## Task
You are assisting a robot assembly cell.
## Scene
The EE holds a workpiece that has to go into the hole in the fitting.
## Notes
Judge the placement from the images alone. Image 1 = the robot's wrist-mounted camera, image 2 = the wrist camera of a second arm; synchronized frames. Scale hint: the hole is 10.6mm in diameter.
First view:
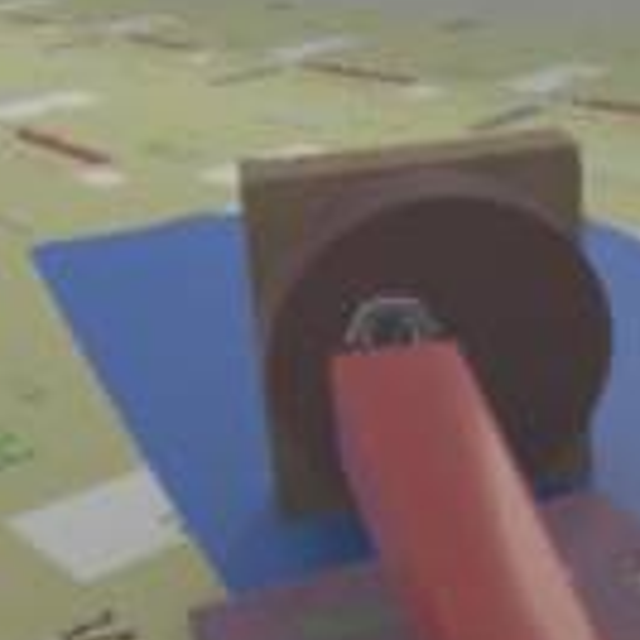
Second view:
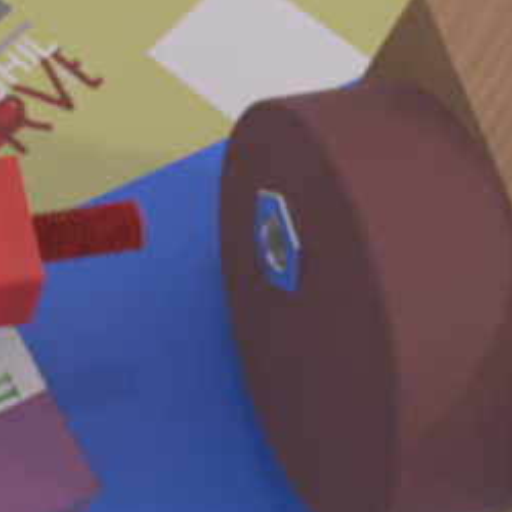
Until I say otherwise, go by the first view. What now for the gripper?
Swing the workpiece's back end 3° away from the viewer, pivoting on its tip. Move the workpiece 4.3 mm to the right and 6.4 mm away from the viewer. Then push it straight in.
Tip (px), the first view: (383, 366)
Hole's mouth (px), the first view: (392, 337)
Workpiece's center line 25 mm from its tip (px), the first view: (403, 412)
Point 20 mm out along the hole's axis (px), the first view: (407, 372)
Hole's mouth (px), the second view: (274, 241)
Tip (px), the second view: (137, 224)
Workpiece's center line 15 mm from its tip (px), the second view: (57, 236)
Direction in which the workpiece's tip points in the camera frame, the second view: [0.98, -0.13, 0.13]
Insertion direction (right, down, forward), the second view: [0.98, -0.16, 0.08]
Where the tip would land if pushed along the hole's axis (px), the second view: (272, 202)
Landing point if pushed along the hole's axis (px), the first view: (365, 320)
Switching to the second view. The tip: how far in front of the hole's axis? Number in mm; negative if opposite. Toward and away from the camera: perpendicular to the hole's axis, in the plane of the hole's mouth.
2.7
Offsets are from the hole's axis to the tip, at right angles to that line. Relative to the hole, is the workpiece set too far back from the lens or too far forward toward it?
Too far forward toward the lens, 2.7 mm.
